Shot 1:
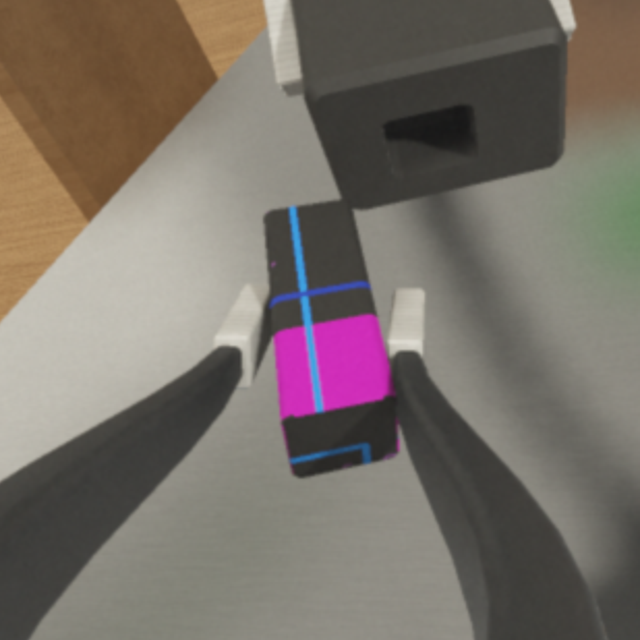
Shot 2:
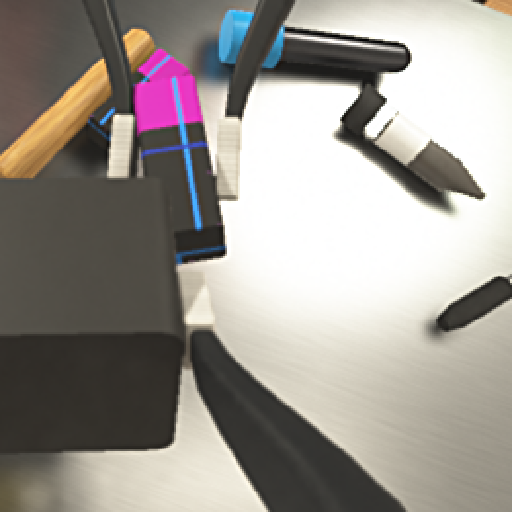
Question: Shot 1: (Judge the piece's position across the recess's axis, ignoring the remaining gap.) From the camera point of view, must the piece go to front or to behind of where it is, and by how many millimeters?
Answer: To front, 12.4 mm
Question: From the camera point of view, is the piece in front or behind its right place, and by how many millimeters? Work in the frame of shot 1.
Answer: Behind, 12.4 mm
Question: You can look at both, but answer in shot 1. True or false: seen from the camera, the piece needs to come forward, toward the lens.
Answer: True
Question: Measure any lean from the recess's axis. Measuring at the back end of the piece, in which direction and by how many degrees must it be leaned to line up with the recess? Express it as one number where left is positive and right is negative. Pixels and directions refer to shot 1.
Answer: +3.1°
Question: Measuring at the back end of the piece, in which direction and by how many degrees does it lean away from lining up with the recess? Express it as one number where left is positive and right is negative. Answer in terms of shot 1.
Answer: -3.1°
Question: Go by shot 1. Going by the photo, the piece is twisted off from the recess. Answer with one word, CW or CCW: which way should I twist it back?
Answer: CCW
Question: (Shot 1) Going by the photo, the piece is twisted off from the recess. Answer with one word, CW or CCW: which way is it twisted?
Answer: CW
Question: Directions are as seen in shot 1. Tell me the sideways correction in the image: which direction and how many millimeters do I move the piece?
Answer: Right, 24.5 mm
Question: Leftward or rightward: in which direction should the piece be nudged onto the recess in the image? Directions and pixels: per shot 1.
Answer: Rightward
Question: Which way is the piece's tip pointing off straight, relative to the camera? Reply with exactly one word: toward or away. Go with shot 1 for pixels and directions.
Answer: away
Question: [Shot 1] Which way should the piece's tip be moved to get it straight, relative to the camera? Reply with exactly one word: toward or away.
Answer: toward
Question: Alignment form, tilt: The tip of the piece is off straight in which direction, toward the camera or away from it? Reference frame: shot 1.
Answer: The tip is off straight by 12.7° away from the camera.
